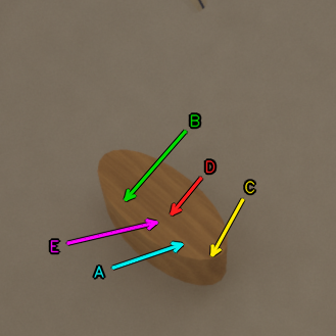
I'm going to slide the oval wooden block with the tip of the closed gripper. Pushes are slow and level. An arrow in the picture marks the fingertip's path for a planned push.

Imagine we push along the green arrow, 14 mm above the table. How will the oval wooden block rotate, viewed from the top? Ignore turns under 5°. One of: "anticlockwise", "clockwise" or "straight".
anticlockwise
